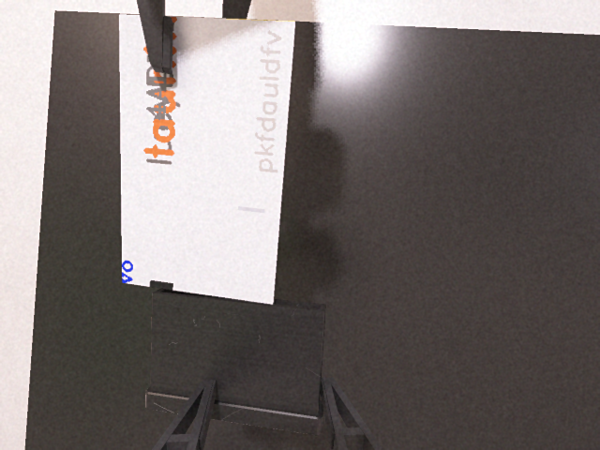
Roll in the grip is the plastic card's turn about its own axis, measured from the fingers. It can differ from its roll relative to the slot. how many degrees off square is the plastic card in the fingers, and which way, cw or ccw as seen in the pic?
23° cw
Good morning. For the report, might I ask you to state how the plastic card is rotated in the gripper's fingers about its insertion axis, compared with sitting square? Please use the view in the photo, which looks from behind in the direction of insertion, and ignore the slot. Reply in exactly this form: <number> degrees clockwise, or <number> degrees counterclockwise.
23 degrees clockwise
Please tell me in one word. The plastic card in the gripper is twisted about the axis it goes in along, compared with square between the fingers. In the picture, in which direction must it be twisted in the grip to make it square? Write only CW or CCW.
CCW
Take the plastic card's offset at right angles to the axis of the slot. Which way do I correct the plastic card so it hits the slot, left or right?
right
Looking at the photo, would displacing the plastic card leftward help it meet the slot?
No
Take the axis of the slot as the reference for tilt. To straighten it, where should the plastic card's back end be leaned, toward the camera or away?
It should be leaned away from the camera.
